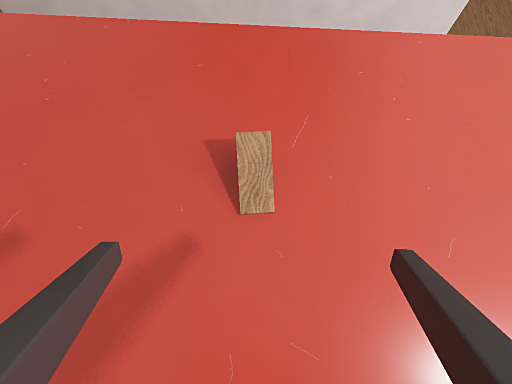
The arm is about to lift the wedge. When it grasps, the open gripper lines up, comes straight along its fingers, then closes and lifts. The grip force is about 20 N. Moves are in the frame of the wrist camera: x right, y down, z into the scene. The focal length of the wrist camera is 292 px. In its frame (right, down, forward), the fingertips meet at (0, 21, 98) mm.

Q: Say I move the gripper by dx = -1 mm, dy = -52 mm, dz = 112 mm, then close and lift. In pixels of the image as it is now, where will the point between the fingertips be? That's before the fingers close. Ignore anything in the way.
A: (254, 148)

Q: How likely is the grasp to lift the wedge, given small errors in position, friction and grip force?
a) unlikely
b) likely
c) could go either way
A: b
